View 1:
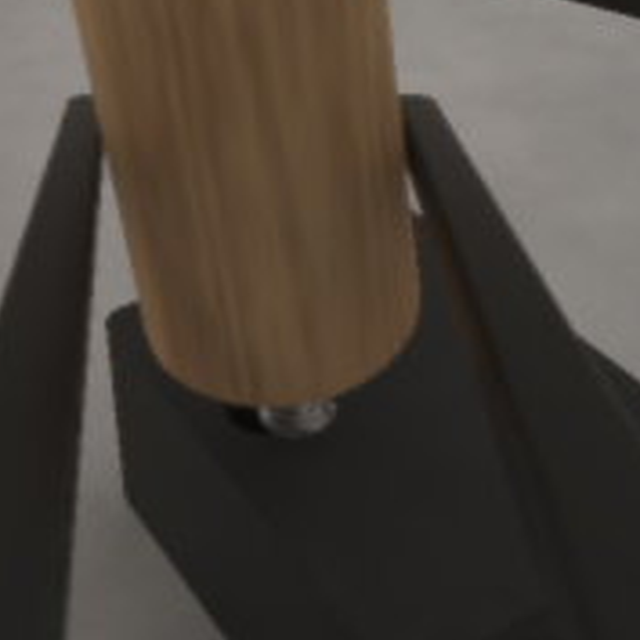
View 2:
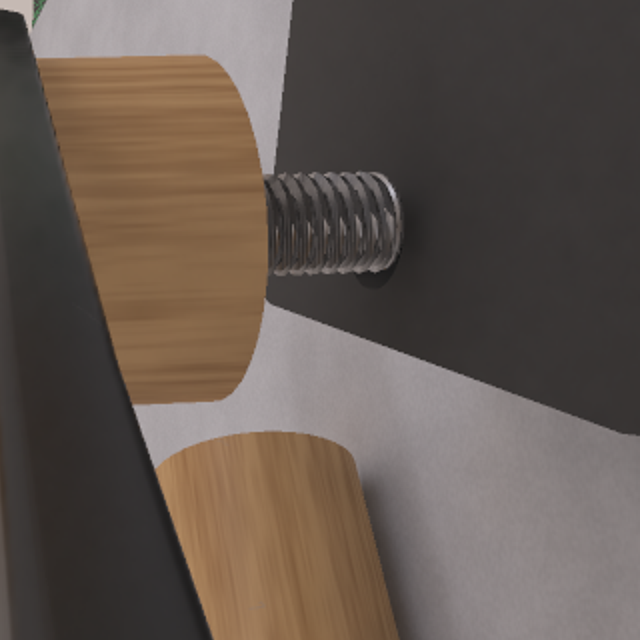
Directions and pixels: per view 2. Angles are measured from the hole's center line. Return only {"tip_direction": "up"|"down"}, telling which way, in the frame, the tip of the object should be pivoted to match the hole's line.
{"tip_direction": "down"}
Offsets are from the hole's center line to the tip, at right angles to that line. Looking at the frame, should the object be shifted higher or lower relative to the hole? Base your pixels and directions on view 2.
Lower
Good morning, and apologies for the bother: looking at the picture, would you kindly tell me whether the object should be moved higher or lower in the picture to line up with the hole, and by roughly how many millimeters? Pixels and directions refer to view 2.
Lower, by 1 mm
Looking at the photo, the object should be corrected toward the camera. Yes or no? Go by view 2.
No
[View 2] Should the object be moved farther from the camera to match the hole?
Yes
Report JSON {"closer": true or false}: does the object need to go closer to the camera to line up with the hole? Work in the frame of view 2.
{"closer": false}
